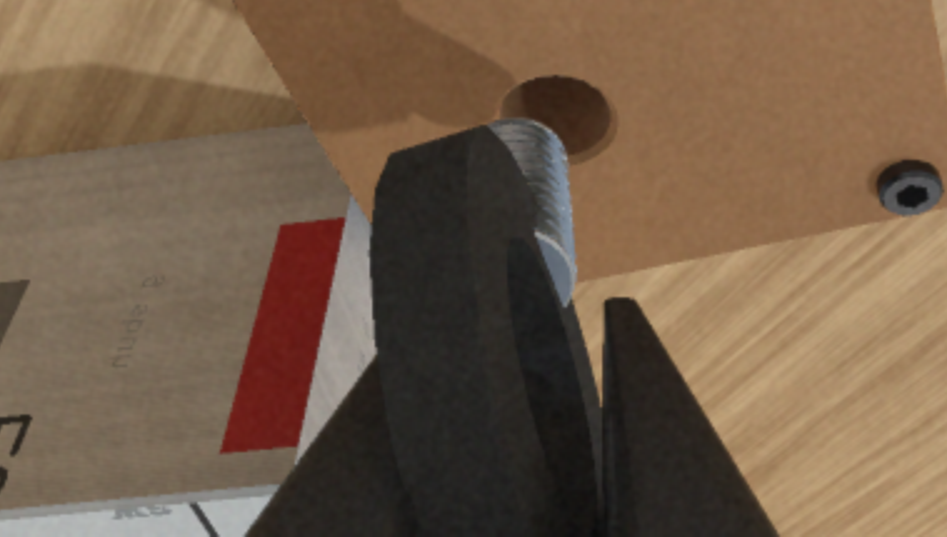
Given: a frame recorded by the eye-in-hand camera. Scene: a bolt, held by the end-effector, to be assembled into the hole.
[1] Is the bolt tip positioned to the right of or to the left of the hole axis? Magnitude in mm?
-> 3.7 mm left
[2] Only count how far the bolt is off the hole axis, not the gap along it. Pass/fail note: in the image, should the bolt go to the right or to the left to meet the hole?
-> To the right
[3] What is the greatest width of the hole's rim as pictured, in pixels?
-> 112
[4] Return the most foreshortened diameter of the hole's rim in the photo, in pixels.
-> 81
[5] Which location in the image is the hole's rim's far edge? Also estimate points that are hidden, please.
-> [552, 161]
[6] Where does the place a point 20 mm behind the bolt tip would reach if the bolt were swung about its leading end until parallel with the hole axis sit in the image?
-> [503, 350]
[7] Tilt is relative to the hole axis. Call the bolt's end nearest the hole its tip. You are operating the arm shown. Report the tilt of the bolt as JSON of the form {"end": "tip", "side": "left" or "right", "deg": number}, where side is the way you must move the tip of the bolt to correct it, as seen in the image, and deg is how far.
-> {"end": "tip", "side": "right", "deg": 2}
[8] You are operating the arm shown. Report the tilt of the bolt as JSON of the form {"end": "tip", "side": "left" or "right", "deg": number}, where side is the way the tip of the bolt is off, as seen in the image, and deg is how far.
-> {"end": "tip", "side": "left", "deg": 2}
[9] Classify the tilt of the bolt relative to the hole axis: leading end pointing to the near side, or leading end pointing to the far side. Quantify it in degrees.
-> 16° to the far side
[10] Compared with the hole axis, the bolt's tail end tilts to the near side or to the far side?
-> Near side
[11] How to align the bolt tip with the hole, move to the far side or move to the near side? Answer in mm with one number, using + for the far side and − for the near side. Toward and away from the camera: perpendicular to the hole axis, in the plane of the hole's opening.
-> 2.1
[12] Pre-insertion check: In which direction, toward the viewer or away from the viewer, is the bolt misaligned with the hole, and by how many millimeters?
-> Toward the viewer, 2.1 mm
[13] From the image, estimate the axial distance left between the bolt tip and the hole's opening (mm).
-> 7.5
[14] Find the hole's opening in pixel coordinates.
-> [555, 122]
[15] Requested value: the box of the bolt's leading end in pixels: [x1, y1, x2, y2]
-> [462, 115, 566, 206]
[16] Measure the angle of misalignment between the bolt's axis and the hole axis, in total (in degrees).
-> 16
